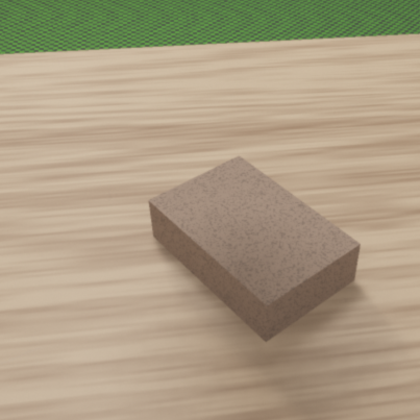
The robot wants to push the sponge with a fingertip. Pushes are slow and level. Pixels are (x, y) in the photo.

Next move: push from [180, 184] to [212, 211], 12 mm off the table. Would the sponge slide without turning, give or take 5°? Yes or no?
Yes
